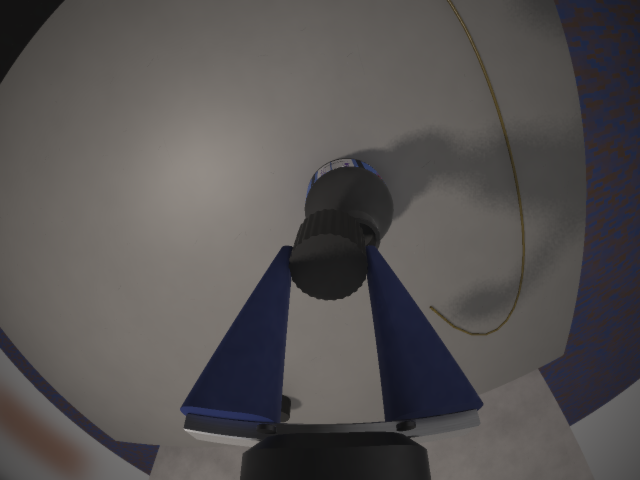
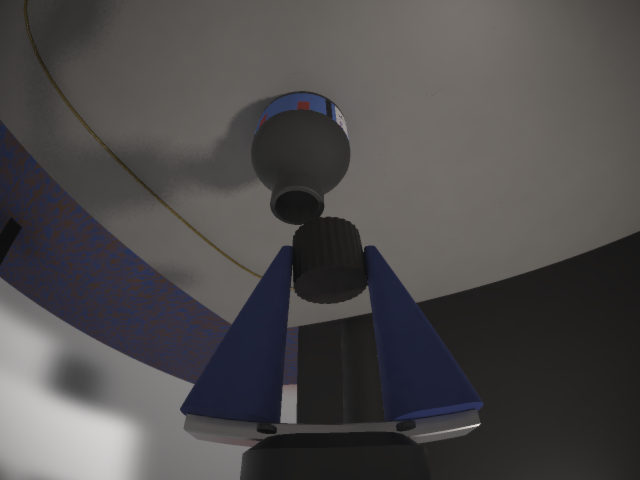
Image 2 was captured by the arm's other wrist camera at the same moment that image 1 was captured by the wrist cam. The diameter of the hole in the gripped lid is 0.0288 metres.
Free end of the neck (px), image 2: (297, 207)
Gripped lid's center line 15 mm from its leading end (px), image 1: (329, 255)
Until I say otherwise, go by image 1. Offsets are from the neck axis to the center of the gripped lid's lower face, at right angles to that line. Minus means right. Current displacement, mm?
12.9 mm
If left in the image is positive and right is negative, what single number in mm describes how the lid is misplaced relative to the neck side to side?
+12.9 mm
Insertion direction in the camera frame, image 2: [-0.01, -0.77, 0.64]
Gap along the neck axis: 14.6 mm
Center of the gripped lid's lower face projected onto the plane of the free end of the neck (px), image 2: (325, 218)
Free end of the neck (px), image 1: (356, 241)
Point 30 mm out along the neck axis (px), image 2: (294, 255)
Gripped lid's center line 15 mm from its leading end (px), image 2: (329, 265)
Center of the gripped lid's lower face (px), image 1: (330, 240)
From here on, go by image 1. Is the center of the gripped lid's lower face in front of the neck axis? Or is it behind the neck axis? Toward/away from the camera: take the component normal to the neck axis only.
In front
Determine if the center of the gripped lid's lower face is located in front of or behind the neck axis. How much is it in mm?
10.4 mm in front
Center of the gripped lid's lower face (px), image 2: (326, 240)
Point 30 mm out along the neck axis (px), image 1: (362, 271)
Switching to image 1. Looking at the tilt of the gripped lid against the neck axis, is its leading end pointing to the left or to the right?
Right
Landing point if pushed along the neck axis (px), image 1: (329, 227)
